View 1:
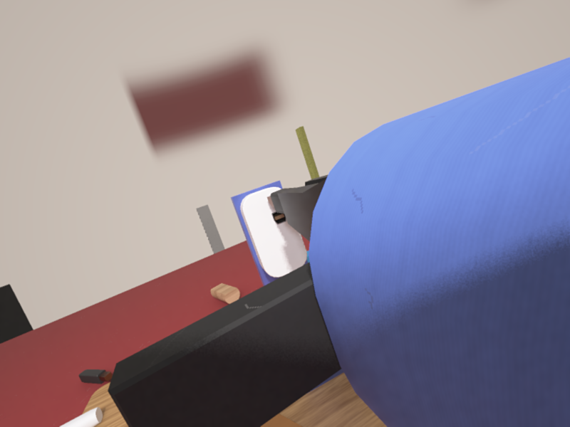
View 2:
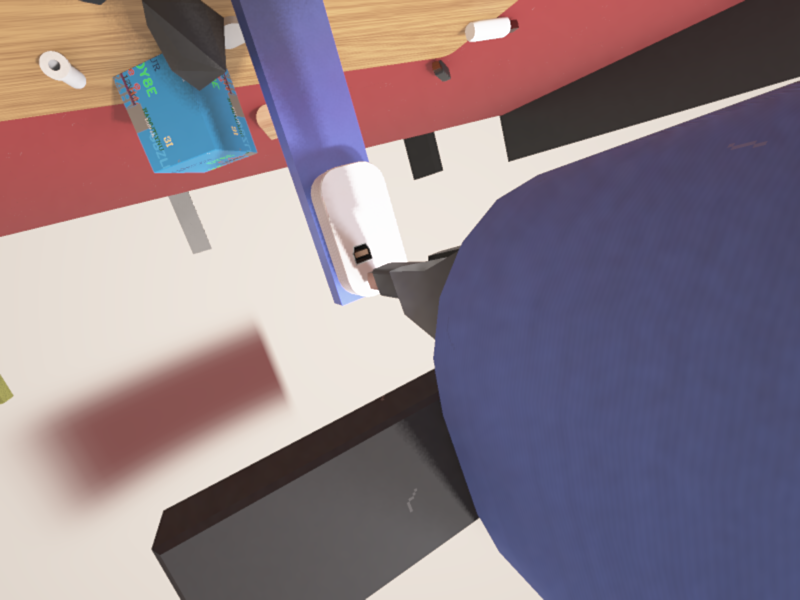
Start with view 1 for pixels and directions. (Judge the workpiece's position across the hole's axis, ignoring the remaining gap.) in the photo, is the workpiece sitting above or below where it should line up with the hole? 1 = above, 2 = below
1

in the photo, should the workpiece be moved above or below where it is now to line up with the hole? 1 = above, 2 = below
2

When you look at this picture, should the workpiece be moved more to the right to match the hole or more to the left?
right
